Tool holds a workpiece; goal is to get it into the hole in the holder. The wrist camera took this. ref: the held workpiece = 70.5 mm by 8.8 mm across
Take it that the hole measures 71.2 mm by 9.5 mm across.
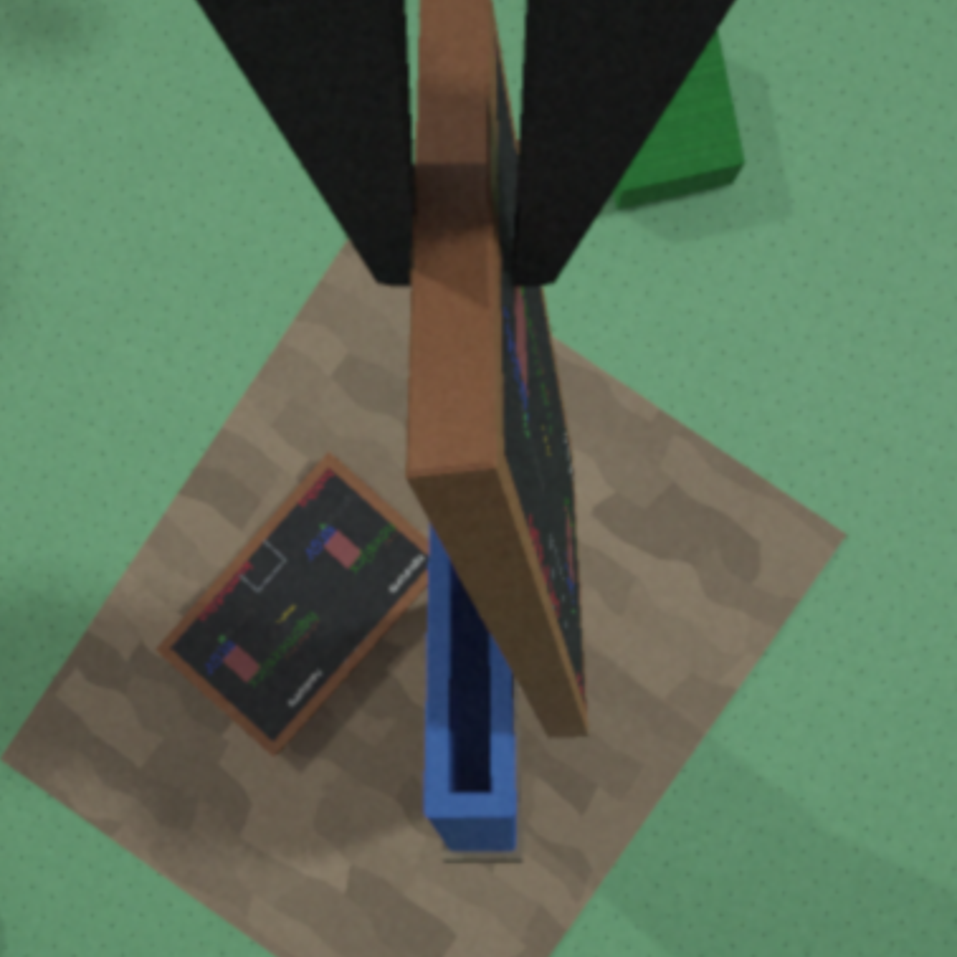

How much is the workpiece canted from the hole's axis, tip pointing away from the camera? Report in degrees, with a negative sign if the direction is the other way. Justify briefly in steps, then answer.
Tip at (561, 589)
50 mm back along its center line: (532, 484)
If it were straight, that would be at (576, 480)
The difference has a component of 2.2 px toward the camera
At about 4.86 px/mm, that's 2.2 / 4.86 = 0.5 mm
Its tail end leans asin(0.5 / 50) = 1° that way, so its tip points away from the camera
Final answer: 1

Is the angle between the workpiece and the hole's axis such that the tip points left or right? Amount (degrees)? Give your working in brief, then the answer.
Tip at (561, 589)
50 mm back along its center line: (532, 484)
If it were straight, that would be at (576, 480)
The difference has a component of 43.1 px left
At about 5.59 px/mm, that's 43.1 / 5.59 = 7.7 mm
Its tail end leans asin(7.7 / 50) = 9° that way, so its tip points right
Final answer: 9° right

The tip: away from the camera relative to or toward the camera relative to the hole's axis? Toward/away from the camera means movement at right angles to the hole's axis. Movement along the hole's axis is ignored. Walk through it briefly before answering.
Tip at (561, 589), hole at (469, 637)
Gap along the axis ≈ 0.9 mm
Pushed straight in, it lands at (561, 590)
Its miss has a component of 47.1 px away from the camera
Scale that way ≈ 4.0 px/mm
Offset = 47.1 / 4.0 = 11.8 mm
Final answer: away

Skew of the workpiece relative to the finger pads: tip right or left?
right

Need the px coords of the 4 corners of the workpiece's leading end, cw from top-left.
(540, 461), (571, 458), (586, 735), (550, 736)

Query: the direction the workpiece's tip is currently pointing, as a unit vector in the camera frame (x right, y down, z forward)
[0.21, 0.36, 0.91]
